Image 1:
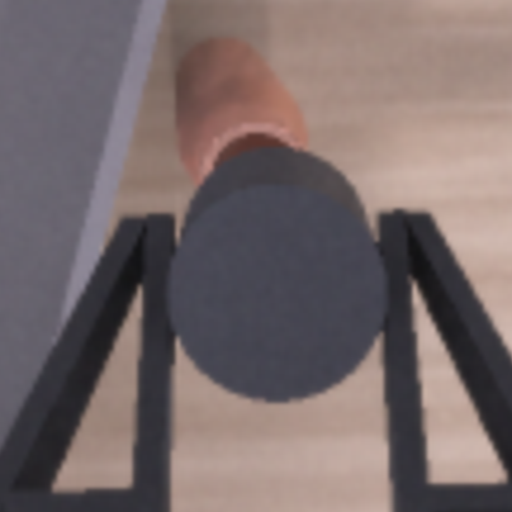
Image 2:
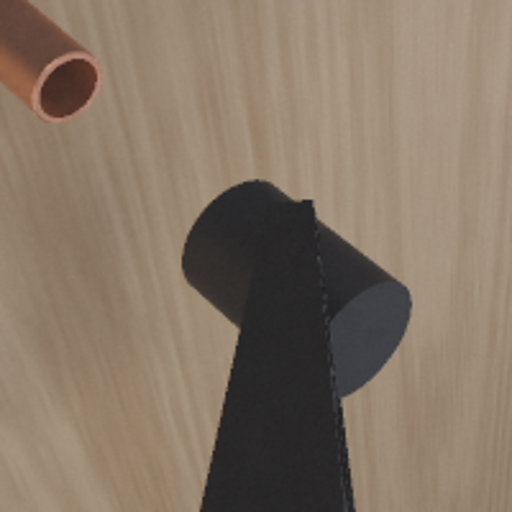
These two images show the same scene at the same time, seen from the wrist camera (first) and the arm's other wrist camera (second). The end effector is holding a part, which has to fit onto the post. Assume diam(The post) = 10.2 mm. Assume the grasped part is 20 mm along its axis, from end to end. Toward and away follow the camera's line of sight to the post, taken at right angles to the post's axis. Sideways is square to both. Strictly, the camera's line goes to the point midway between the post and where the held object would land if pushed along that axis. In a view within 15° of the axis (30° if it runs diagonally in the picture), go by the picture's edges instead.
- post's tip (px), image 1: (256, 177)
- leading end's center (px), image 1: (275, 239)
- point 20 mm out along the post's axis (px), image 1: (268, 209)
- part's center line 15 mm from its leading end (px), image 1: (276, 277)
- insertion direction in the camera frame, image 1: [-0.06, -0.04, 1.00]
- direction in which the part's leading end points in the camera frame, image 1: [0.00, -0.05, 1.00]
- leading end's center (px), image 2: (232, 234)
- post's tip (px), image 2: (68, 88)
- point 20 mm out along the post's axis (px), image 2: (165, 173)
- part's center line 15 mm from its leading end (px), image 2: (324, 311)
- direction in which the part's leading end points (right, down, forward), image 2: [-0.65, -0.46, 0.60]
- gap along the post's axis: 32.7 mm
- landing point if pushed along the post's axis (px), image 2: (66, 88)
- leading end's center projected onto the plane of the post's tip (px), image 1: (255, 180)
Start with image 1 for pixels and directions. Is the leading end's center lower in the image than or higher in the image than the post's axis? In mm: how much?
lower, 0.3 mm
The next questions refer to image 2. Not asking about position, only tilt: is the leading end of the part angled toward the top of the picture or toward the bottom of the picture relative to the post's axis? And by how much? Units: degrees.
down, 1°
